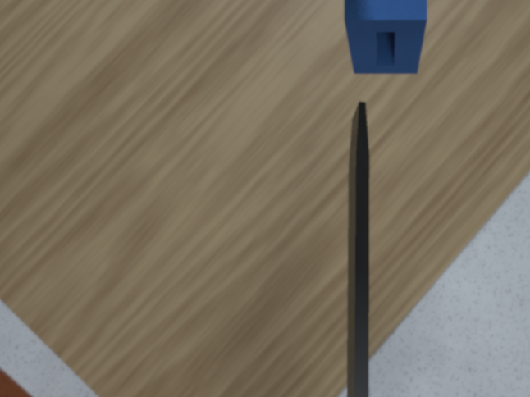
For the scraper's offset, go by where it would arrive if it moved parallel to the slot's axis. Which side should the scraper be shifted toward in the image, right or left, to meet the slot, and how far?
Right, 4.2 mm
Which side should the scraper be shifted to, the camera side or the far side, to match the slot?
The far side, 2.8 mm.
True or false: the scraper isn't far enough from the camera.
True
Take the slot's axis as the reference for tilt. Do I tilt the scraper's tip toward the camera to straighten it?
No.
